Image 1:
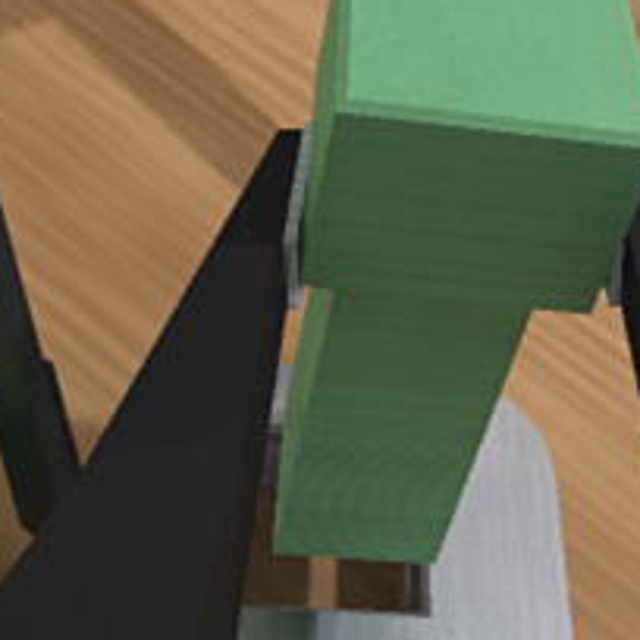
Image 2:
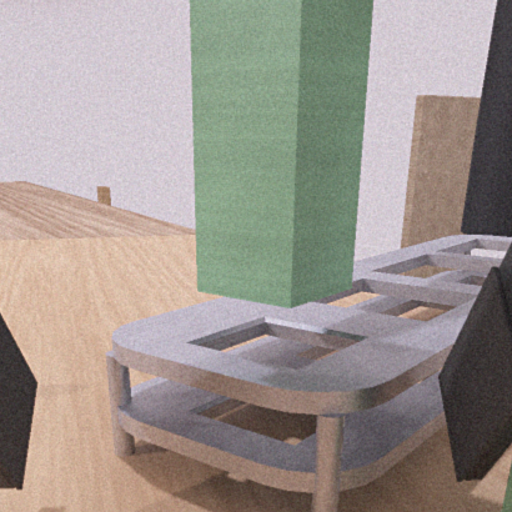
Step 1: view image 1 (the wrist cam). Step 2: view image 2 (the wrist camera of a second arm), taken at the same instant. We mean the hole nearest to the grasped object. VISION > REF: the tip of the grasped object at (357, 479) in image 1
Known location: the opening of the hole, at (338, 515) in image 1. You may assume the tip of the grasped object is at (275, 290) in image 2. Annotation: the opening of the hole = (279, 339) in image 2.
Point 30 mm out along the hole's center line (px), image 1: (369, 405)
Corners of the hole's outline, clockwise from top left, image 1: (259, 427), (421, 440), (424, 610), (242, 599)
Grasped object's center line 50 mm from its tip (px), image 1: (417, 271)
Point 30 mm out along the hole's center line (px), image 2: (283, 192)
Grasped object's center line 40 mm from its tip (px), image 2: (281, 72)
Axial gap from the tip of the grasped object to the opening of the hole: 10.6 mm
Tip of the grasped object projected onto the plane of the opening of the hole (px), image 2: (274, 338)
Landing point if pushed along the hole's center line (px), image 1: (346, 515)

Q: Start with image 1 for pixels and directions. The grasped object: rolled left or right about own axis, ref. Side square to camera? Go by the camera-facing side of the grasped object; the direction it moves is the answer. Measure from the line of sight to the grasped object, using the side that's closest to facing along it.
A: Right

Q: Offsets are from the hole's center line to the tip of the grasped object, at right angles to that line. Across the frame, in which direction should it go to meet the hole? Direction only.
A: left

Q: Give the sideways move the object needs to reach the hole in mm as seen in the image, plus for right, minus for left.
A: -1.3 mm
